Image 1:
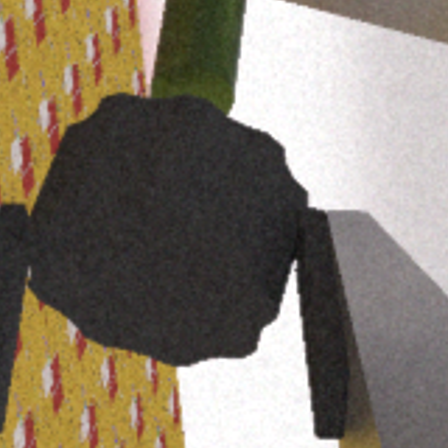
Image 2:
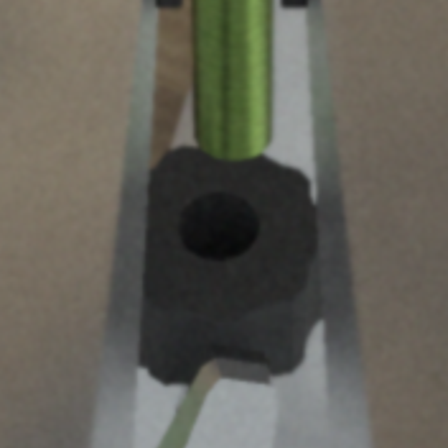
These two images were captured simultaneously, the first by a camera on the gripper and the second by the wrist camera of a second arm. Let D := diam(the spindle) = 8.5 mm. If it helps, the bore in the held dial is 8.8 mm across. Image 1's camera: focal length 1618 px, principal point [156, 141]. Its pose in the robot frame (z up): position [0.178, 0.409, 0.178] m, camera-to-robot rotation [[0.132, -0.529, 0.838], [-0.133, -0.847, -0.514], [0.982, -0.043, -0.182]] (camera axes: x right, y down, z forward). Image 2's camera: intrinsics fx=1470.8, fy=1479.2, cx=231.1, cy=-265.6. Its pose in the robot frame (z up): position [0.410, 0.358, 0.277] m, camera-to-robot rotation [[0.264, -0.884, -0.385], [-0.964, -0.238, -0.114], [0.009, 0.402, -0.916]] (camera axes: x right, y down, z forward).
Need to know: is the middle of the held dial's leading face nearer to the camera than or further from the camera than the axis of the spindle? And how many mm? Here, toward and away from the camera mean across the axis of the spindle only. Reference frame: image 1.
nearer, 1.8 mm
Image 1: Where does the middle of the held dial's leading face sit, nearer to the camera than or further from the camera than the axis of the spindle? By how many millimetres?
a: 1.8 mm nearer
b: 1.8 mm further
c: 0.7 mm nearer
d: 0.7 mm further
a
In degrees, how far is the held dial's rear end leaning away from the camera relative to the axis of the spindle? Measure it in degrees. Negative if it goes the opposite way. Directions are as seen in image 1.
+2.5
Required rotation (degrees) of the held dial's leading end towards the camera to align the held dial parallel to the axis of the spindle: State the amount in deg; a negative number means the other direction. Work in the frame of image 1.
-2.5
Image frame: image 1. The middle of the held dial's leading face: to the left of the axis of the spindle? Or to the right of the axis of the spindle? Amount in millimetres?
right, 0.4 mm
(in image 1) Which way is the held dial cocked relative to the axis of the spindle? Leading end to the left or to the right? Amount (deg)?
right, 8.8°
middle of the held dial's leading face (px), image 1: [184, 176]
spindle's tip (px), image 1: [192, 96]
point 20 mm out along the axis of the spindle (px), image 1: [168, 256]
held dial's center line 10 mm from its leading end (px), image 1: [155, 261]
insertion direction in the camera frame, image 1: [0.12, -0.74, 0.66]
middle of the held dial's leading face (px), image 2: [218, 225]
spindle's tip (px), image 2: [233, 132]
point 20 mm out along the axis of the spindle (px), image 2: [234, 275]
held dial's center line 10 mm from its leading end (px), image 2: [219, 283]
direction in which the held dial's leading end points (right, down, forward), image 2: [-0.01, -0.82, -0.57]
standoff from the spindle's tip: 12.0 mm
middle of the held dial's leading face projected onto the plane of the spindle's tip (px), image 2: [217, 137]
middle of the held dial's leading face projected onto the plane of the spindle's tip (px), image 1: [197, 84]
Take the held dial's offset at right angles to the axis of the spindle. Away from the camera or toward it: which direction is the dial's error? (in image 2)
Toward the camera.
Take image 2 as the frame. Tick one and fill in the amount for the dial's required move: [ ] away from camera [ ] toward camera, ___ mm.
Away from camera, 0.8 mm
